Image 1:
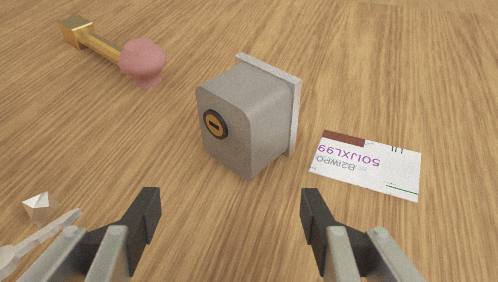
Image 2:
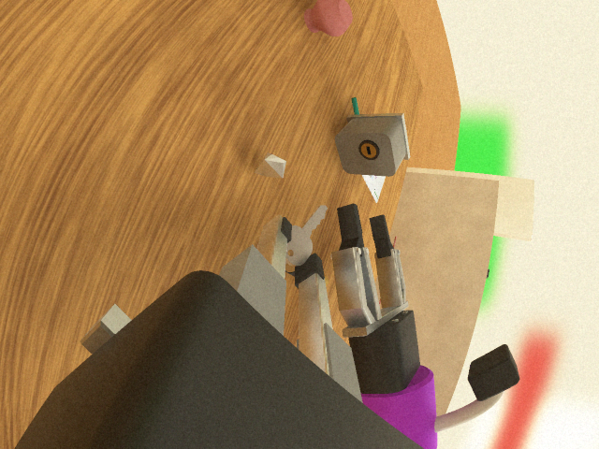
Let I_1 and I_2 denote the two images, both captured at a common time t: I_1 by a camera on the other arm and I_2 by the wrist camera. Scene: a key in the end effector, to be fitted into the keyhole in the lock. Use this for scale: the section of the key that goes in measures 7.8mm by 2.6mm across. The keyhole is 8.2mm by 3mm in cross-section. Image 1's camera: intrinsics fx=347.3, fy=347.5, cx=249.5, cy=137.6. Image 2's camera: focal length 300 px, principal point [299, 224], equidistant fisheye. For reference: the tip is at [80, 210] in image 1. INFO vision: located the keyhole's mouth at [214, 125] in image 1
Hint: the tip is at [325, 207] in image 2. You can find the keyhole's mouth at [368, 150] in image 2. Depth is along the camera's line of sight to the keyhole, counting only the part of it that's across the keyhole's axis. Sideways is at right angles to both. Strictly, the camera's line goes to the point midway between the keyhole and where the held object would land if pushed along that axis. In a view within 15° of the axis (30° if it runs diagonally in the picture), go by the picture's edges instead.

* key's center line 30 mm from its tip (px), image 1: [7, 258]
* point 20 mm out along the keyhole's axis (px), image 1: [185, 144]
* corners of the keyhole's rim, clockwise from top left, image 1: [208, 120], [219, 126], [219, 130], [209, 124]
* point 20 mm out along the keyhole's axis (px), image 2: [359, 162]
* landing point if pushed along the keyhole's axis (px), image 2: [369, 150]
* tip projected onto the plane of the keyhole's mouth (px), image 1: [213, 124]
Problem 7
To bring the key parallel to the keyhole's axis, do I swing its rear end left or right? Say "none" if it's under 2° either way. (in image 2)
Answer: none
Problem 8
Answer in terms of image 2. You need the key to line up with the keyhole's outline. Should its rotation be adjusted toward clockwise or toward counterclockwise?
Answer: It should be adjusted toward clockwise.
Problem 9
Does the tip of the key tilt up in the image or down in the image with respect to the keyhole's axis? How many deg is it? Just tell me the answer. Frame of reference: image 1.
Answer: 0.0°
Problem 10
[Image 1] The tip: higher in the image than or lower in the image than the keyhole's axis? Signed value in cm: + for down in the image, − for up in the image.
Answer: -0.1
